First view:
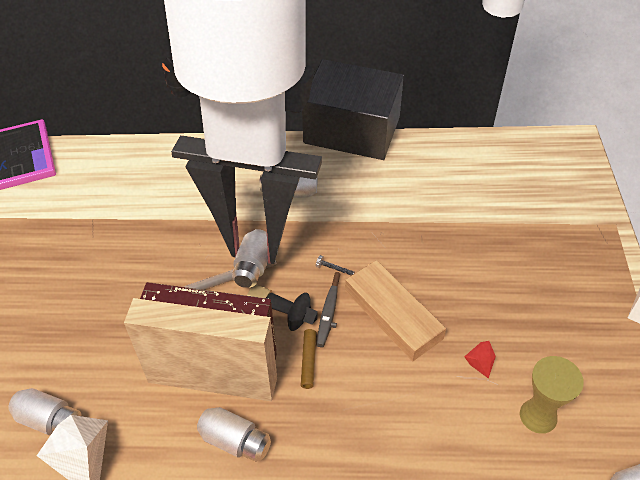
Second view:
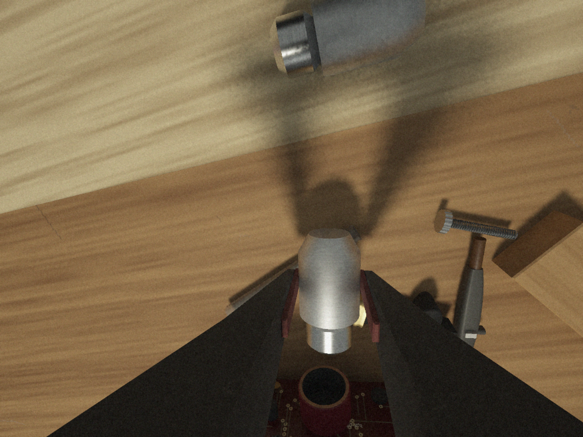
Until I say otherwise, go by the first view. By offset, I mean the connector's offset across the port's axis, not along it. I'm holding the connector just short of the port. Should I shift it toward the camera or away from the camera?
I should shift it away from the camera.
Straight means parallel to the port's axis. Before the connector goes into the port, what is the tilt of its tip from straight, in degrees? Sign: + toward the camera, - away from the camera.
+6°
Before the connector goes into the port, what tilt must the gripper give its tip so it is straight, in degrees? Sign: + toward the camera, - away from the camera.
-6°
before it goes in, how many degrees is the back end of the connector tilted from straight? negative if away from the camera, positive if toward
-6°
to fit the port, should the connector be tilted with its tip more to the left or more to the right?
right
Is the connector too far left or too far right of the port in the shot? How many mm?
Right, 2.6 mm
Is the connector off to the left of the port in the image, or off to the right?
It's off to the right.
